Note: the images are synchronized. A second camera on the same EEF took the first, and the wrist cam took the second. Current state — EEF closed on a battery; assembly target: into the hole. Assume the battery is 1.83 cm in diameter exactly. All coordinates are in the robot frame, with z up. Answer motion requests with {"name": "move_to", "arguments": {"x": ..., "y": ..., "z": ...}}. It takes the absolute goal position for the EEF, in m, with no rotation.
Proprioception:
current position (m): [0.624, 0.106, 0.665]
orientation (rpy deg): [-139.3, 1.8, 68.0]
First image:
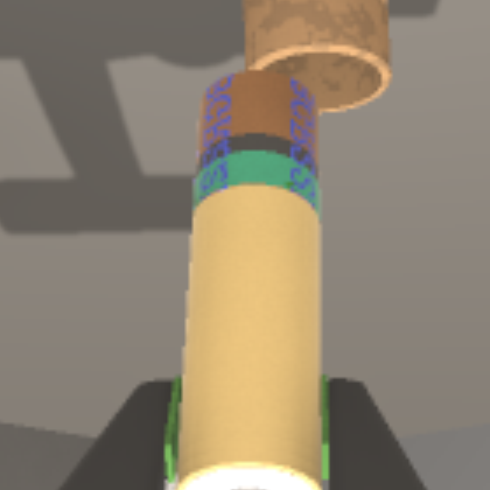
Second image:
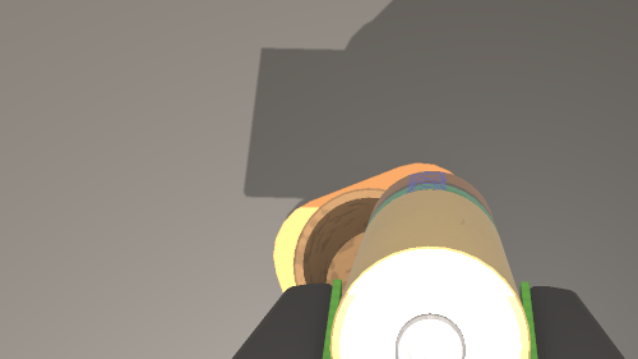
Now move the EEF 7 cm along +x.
{"name": "move_to", "arguments": {"x": 0.694, "y": 0.106, "z": 0.665}}
